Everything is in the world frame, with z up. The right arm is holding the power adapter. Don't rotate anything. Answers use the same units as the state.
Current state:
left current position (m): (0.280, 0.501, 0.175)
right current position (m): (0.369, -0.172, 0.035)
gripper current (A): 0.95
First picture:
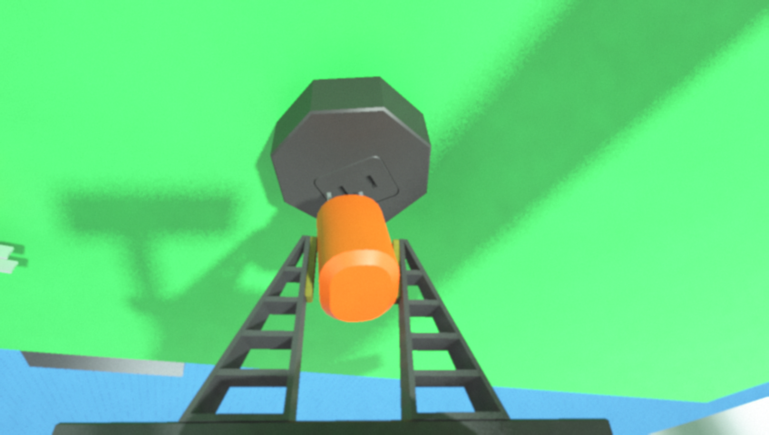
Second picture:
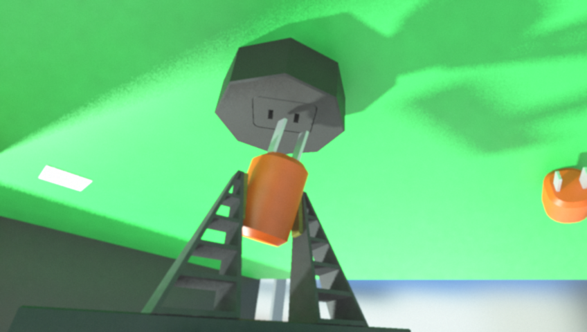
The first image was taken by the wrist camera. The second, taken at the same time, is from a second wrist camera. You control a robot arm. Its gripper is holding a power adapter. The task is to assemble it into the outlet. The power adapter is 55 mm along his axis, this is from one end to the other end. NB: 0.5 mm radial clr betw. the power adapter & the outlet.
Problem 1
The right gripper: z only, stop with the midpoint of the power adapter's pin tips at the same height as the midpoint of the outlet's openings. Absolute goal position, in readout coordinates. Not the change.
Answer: (0.369, -0.172, 0.031)
